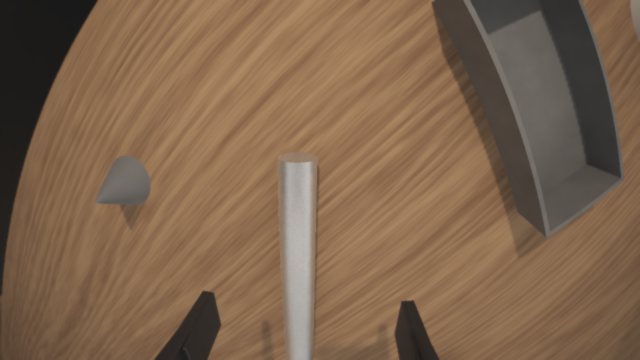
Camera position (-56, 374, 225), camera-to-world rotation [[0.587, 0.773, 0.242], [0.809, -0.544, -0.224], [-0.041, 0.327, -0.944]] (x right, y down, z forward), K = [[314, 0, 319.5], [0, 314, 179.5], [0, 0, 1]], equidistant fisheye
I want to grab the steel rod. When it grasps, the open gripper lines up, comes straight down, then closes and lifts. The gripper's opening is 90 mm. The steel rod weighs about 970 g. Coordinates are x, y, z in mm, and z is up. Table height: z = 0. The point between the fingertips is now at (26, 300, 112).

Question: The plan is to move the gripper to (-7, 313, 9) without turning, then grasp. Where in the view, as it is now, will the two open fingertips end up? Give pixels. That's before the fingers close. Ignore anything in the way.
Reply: (245, 179) and (366, 182)

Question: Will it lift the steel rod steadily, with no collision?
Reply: No
